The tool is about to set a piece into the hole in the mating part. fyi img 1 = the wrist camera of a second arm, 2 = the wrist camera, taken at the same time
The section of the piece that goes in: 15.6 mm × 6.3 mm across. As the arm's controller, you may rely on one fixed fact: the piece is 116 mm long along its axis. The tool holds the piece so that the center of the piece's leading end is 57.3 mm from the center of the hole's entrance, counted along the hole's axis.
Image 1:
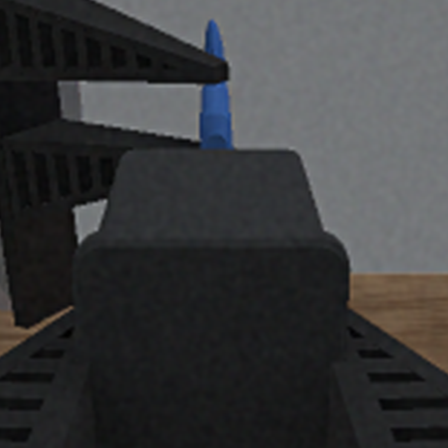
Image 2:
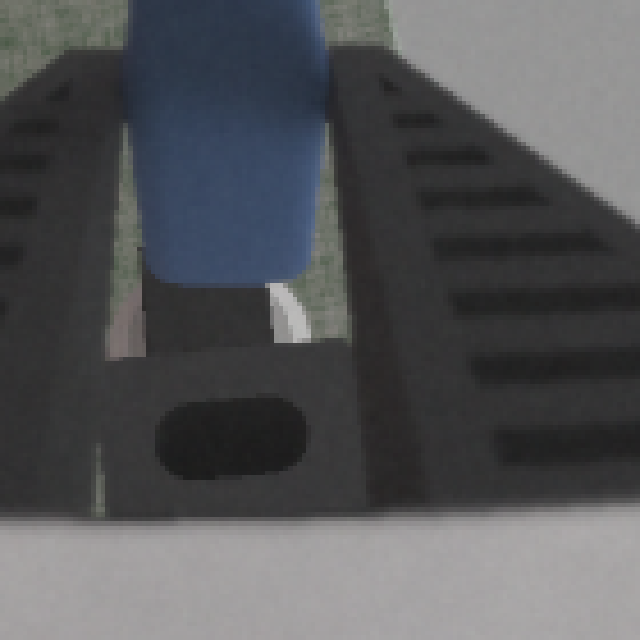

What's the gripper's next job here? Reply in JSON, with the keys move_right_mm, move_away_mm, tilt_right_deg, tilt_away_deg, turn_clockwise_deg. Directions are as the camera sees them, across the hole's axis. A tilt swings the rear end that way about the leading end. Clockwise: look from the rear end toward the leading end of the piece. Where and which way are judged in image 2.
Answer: {"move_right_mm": 0.1, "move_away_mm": -1.2, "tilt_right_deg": 0, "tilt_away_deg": 0, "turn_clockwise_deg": -5}
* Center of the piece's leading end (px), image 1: (217, 157)
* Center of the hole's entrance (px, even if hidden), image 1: (211, 267)
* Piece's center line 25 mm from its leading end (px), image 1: (216, 127)
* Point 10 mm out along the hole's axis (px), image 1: (211, 242)
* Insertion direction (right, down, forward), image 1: [0.00, 0.34, -0.94]
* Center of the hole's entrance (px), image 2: (231, 437)
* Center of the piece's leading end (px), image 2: (228, 267)
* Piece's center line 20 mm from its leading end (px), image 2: (227, 181)
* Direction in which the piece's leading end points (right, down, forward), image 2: [0.04, 0.53, 0.85]
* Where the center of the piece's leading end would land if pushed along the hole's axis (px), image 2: (230, 428)
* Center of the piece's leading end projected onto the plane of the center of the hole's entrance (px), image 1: (220, 267)
